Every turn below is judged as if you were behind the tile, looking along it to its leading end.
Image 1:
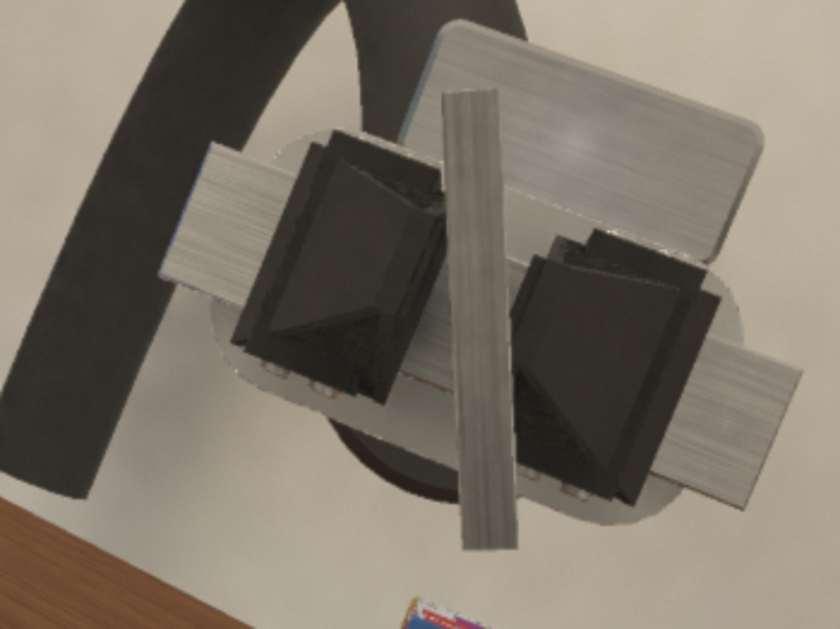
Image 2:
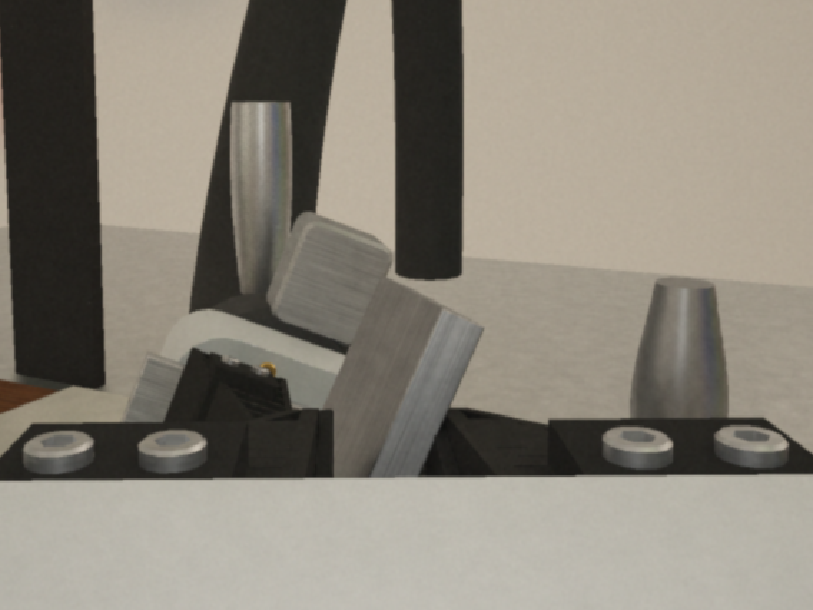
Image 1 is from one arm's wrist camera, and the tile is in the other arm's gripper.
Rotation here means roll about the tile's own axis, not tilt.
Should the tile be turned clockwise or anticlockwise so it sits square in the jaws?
Anticlockwise
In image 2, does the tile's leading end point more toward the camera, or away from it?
Away
